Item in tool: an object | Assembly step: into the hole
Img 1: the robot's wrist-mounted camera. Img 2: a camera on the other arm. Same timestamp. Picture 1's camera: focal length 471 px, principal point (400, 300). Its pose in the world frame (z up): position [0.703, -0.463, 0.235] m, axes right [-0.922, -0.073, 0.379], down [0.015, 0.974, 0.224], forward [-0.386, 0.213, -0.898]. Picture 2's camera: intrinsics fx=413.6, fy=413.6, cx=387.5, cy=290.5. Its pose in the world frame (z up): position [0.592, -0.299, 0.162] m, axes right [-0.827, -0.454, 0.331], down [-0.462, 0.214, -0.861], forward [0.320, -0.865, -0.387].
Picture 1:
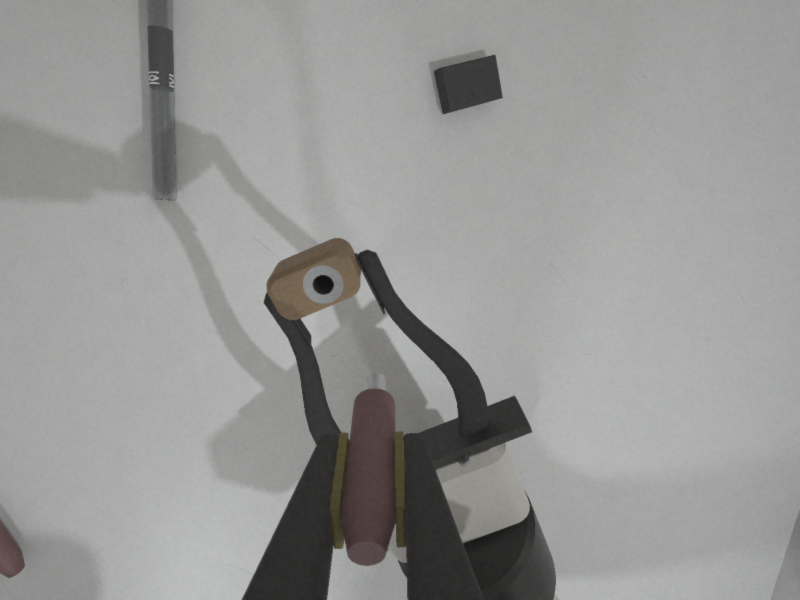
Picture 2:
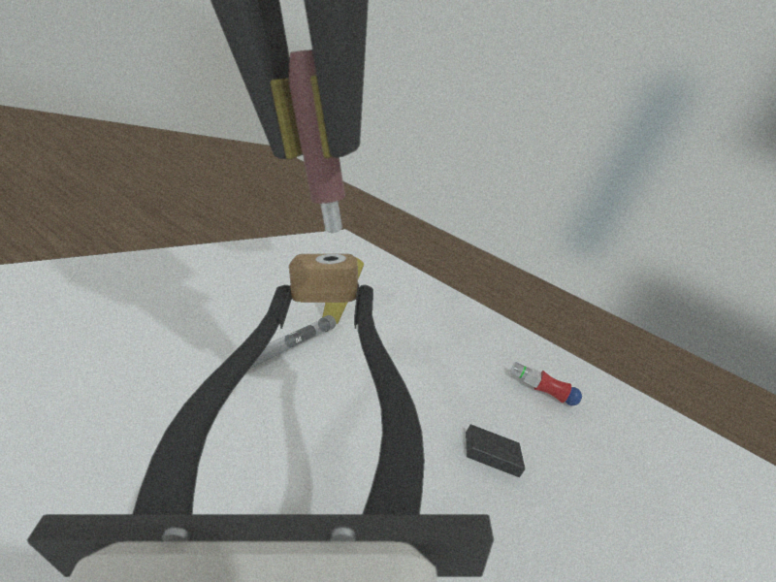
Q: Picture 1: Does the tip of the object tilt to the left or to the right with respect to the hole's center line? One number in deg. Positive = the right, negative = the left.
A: 3

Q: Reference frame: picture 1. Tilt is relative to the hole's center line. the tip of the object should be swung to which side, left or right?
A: left

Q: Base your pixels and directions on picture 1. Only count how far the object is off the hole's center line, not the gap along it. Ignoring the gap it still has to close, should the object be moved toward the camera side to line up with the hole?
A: Yes

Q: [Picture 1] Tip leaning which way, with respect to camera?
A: Toward the camera.

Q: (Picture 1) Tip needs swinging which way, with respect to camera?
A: Away from the camera.

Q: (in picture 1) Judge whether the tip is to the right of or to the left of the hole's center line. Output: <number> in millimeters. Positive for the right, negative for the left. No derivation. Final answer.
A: 17

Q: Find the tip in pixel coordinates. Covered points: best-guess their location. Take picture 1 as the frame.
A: (376, 378)

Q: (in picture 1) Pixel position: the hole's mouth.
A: (323, 284)

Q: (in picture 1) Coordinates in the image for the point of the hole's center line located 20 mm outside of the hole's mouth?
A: (317, 310)

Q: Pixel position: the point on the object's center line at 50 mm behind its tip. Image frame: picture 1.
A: (367, 545)

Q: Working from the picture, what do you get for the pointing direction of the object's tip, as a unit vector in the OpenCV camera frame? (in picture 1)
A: [-0.01, -0.47, 0.88]

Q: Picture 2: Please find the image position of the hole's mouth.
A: (330, 258)

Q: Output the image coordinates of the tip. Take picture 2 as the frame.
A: (334, 231)

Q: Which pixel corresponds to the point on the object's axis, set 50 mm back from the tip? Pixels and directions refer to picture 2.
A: (304, 58)

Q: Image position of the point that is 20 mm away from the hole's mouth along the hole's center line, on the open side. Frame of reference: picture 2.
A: (328, 209)

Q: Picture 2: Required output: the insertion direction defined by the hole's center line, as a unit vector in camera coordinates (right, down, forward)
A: [0.00, 0.92, 0.40]

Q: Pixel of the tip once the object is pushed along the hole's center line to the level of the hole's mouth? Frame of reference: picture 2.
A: (336, 282)

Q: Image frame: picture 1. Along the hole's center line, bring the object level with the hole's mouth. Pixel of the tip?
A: (374, 348)

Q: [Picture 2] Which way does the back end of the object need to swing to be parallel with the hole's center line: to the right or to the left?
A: Right

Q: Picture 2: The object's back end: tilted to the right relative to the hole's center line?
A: No
